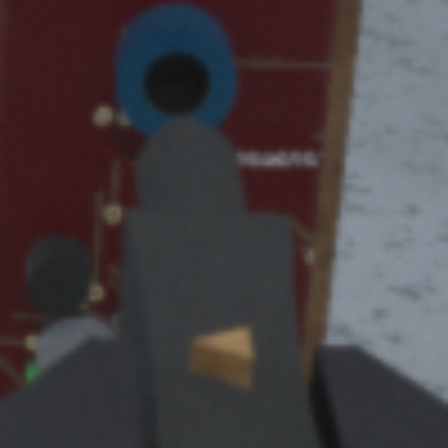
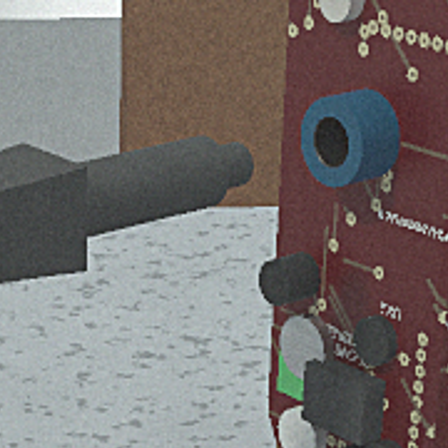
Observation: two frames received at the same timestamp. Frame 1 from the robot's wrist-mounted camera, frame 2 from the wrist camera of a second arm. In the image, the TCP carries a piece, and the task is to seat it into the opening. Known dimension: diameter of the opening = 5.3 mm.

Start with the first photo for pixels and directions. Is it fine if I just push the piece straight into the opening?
Yes. It's lined up and straight, so guide it straight in.
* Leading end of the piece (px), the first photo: [183, 145]
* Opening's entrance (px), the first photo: [176, 85]
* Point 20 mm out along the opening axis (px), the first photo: [189, 179]
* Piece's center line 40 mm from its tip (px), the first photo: [217, 396]
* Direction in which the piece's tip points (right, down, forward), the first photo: [0.03, -0.48, 0.88]
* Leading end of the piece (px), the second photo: [239, 163]
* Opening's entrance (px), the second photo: [330, 142]
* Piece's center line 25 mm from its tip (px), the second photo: [53, 207]
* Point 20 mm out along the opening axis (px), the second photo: [192, 174]
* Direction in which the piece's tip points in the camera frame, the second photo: [0.80, -0.31, 0.51]
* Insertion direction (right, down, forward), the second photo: [0.80, -0.31, 0.51]
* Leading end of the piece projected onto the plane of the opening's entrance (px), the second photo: [330, 142]
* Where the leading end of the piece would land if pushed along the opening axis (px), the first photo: [175, 85]
